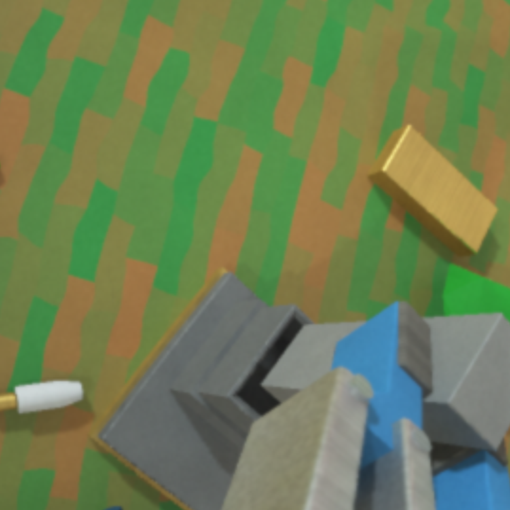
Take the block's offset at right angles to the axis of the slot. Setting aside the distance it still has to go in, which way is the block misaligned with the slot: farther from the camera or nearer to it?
Farther

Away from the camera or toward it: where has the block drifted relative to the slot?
Away from it

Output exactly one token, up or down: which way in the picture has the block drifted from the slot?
up

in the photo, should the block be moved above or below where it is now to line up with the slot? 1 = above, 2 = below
2
